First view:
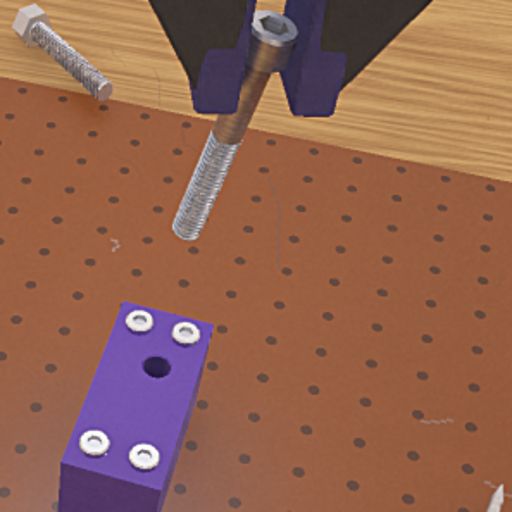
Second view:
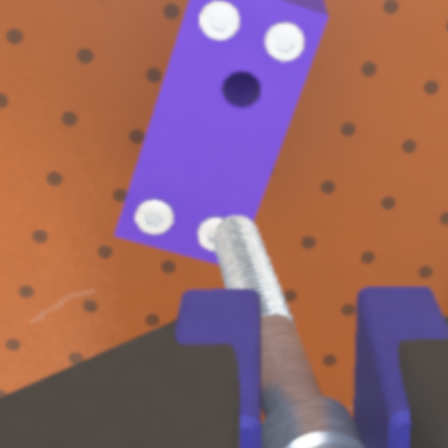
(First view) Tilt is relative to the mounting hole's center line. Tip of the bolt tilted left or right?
Left
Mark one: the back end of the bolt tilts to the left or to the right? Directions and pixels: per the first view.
right
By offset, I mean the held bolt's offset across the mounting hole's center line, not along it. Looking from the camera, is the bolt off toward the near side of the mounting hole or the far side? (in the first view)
Near side
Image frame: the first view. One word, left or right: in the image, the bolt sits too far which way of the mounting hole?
right
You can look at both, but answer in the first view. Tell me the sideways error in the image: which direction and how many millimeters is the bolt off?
Right, 1 mm
